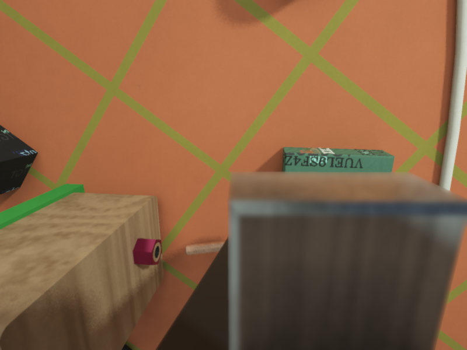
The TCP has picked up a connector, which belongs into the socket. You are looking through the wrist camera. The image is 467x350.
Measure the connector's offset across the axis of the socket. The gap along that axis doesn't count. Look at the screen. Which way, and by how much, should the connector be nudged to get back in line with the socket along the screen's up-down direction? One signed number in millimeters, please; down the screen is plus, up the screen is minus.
+1.4 mm

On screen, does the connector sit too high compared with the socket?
Yes

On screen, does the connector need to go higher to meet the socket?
No

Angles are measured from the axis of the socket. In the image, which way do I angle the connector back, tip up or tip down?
Tip up

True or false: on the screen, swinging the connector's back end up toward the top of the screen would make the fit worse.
True

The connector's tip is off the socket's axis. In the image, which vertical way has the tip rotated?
Down
